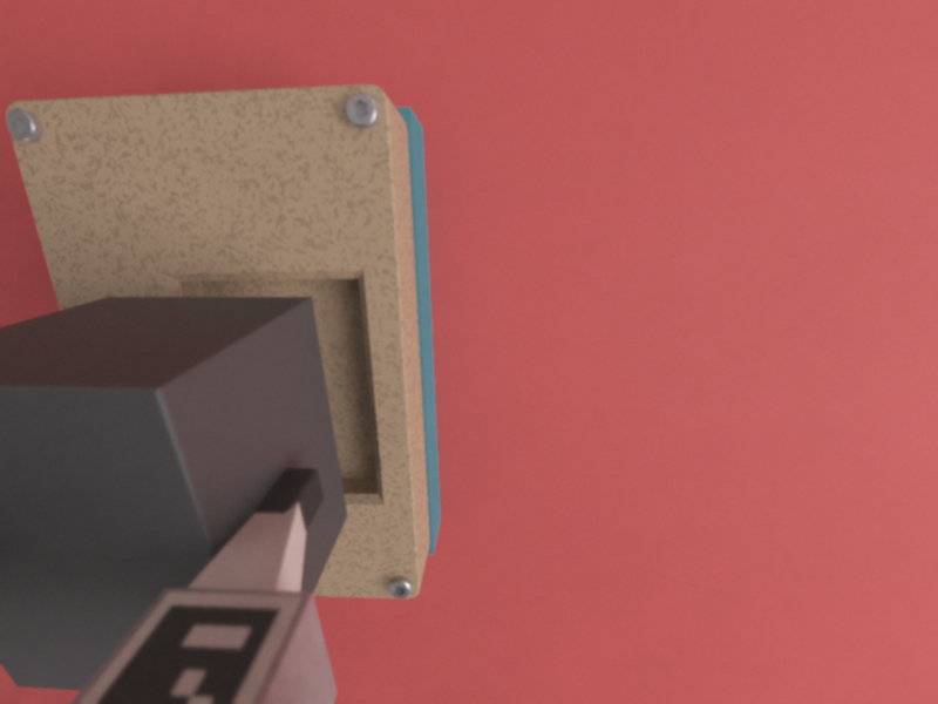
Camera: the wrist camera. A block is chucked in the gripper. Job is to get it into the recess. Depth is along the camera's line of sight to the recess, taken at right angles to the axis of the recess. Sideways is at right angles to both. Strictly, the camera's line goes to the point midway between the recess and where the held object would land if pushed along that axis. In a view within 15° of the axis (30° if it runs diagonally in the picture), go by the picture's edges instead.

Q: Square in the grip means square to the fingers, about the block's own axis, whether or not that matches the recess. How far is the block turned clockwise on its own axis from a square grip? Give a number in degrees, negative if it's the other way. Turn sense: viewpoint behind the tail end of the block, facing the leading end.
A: +1
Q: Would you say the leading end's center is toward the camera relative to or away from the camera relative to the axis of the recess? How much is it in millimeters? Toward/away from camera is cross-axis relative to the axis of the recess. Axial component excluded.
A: 4.5 mm away
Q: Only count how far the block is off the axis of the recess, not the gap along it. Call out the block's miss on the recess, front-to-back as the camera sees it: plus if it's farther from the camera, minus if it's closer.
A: +4.5 mm
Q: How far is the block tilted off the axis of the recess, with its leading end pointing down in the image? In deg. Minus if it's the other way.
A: -6
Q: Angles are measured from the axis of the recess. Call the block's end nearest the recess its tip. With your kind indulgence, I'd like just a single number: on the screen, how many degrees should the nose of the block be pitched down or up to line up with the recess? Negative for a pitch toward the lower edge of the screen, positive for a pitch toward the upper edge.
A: -6°
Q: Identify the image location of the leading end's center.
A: [241, 416]
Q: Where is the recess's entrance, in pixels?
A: [281, 396]
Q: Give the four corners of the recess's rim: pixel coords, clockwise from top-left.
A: [173, 282], [356, 278], [376, 498], [217, 495]
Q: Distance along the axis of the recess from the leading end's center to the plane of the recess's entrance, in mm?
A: 10.1 mm
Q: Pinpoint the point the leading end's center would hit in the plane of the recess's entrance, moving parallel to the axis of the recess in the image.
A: [264, 400]
